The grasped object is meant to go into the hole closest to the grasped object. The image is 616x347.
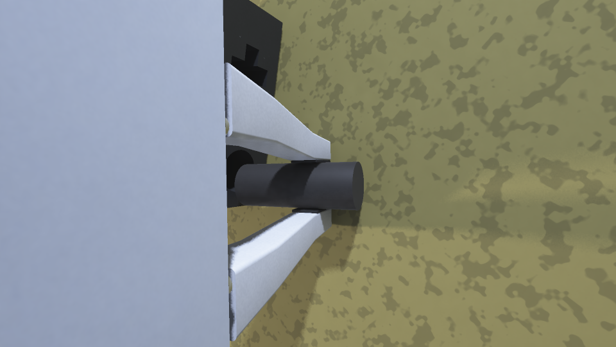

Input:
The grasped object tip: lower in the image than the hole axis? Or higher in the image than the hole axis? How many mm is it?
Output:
lower, 5.8 mm

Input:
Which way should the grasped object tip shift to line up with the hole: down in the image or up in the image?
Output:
up

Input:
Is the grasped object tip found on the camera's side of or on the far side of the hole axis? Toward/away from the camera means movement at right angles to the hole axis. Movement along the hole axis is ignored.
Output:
far side

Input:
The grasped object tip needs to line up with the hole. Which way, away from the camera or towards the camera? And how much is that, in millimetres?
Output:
towards, 2.5 mm

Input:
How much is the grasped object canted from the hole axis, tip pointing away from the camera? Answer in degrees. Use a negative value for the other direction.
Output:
-8

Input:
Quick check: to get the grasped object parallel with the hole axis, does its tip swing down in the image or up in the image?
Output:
up

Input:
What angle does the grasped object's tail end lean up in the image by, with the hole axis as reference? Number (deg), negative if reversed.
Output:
11
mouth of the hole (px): [239, 170]
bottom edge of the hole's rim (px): [233, 191]
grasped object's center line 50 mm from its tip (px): [343, 185]
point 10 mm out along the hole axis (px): [253, 174]
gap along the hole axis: 5.4 mm
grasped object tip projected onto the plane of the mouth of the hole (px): [239, 182]
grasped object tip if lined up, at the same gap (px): [246, 172]
